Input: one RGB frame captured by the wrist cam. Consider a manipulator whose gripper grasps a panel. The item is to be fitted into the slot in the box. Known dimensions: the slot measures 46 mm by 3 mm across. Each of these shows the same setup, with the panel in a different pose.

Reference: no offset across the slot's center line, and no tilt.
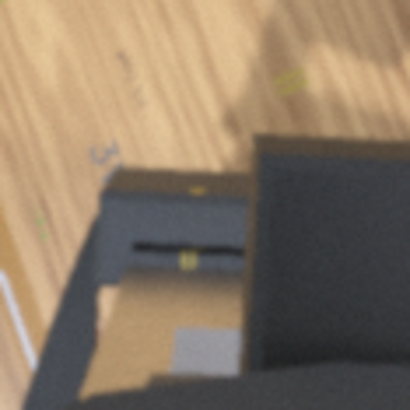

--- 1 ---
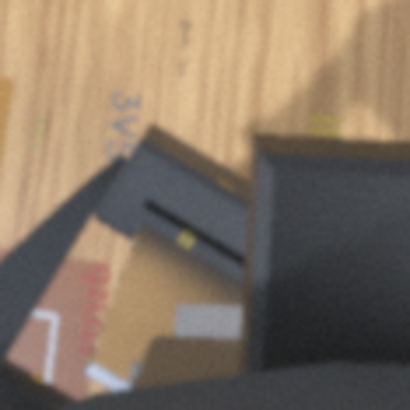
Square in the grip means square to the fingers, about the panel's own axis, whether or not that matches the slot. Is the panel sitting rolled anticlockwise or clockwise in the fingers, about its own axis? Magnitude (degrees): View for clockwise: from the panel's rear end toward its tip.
clockwise, 28°
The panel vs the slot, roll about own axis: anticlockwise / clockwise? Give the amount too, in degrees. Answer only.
0°
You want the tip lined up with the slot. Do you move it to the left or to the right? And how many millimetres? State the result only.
left, 0.3 mm
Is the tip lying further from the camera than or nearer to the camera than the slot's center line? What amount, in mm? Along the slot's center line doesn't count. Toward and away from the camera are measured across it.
0.0 mm
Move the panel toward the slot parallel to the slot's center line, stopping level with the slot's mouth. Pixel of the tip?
(210, 241)
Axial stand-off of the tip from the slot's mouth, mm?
Hard to tell at this size: probably 16 to 43 mm. A closer look would settle it.
